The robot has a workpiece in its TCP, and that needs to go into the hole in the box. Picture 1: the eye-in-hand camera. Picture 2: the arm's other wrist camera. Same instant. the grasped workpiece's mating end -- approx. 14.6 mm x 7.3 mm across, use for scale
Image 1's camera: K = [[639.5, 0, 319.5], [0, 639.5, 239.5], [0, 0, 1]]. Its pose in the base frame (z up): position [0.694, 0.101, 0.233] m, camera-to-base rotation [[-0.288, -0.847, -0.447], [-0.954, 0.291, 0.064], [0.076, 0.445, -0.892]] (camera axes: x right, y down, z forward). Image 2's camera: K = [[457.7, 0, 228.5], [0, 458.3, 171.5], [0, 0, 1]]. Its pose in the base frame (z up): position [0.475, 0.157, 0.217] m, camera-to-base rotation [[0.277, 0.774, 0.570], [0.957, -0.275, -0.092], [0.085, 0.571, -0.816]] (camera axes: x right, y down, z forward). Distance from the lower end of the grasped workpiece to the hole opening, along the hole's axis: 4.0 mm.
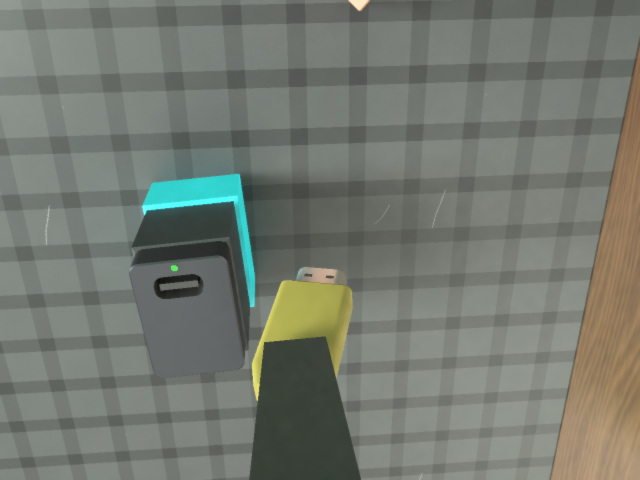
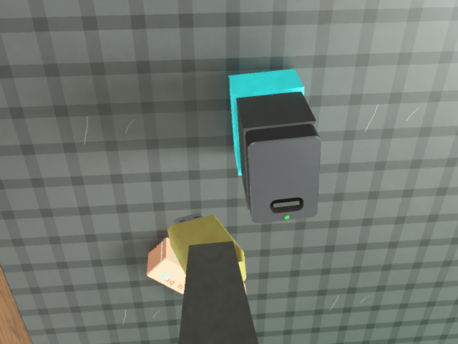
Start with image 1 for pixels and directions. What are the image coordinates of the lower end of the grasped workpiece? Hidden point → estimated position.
(322, 276)
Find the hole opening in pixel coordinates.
(178, 286)
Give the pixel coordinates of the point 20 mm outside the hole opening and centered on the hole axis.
(169, 323)
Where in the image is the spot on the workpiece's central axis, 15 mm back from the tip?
(311, 312)
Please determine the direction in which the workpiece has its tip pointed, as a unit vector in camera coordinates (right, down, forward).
[0.20, -0.63, 0.75]
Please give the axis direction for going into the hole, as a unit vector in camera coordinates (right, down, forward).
[-0.08, -0.45, 0.89]
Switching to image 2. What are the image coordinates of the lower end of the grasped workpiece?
(188, 222)
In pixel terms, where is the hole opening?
(286, 205)
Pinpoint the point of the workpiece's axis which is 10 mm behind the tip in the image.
(194, 233)
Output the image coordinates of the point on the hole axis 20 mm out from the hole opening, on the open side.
(296, 236)
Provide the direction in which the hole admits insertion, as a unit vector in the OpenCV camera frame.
[-0.09, -0.57, 0.82]
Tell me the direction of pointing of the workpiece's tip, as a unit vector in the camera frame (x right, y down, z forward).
[-0.35, -0.33, 0.88]
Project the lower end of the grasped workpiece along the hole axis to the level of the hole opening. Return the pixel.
(187, 216)
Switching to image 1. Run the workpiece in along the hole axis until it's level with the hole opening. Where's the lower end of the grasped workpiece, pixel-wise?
(321, 270)
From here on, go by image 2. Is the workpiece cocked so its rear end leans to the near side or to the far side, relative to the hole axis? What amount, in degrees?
12° to the near side
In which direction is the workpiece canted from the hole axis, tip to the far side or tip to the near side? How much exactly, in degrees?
12° to the far side
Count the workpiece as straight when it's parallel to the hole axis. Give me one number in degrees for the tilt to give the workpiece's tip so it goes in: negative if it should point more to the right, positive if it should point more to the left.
-18°
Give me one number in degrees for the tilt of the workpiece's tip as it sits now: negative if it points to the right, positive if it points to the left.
+18°
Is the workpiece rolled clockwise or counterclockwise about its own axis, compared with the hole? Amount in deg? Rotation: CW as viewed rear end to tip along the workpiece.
1° clockwise
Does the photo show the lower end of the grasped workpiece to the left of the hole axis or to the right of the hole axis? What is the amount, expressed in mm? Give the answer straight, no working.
44 mm left
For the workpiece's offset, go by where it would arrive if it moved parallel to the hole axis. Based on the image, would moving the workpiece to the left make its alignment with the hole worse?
Yes
